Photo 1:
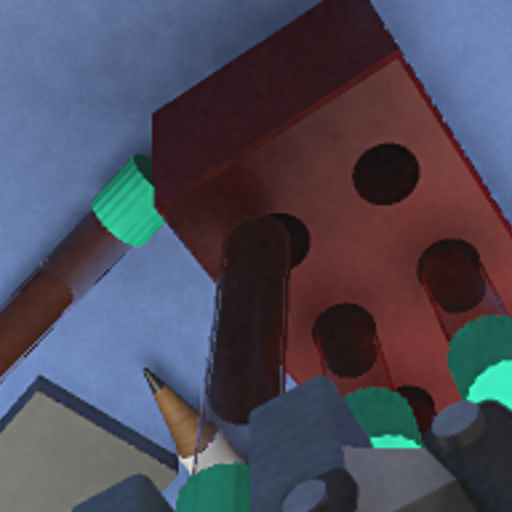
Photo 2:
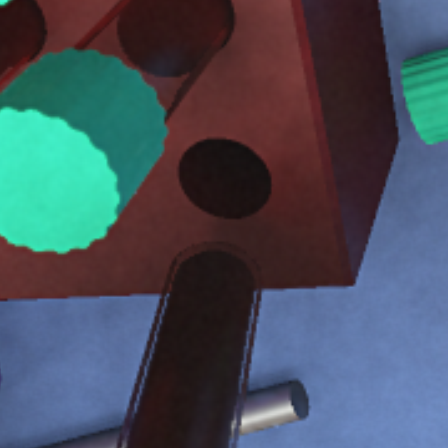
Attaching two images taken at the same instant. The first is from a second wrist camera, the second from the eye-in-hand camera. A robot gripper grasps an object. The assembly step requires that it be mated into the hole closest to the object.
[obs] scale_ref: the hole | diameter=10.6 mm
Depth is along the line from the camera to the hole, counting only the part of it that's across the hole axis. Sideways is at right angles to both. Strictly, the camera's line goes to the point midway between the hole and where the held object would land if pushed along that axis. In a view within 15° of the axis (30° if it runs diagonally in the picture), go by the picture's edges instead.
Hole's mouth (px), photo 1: [277, 243]
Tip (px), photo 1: [257, 239]
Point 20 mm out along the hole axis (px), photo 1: [291, 307]
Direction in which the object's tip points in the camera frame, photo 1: [0.01, -0.53, 0.85]
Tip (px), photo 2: [216, 275]
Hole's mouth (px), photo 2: [225, 179]
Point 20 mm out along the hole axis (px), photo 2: [169, 277]
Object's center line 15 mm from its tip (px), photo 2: [197, 360]
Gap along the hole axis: 9.3 mm
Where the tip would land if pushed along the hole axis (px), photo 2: [239, 231]
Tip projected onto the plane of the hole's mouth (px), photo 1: [252, 211]
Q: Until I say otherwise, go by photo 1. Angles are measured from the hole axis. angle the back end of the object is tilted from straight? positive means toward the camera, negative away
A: -3°
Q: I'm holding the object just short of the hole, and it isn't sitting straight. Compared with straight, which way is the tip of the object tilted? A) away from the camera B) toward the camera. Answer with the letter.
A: B
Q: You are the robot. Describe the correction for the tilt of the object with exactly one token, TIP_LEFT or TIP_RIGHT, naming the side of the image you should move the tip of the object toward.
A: TIP_LEFT
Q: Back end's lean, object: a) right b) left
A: b
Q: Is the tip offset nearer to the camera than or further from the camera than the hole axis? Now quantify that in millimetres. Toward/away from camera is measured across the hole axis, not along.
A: Nearer, 6.3 mm
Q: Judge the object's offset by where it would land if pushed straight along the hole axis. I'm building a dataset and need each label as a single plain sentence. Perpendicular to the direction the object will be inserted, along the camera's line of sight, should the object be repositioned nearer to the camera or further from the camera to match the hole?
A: It should be repositioned further from the camera.
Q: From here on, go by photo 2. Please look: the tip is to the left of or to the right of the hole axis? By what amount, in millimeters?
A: Right, 4.1 mm
